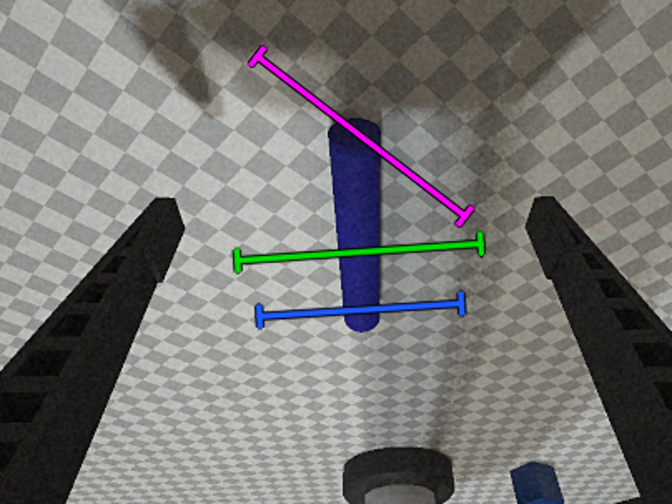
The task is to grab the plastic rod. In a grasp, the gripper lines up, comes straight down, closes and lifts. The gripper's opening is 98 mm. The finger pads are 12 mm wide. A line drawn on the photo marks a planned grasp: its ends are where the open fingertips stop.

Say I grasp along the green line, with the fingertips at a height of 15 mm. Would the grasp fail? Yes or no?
Yes
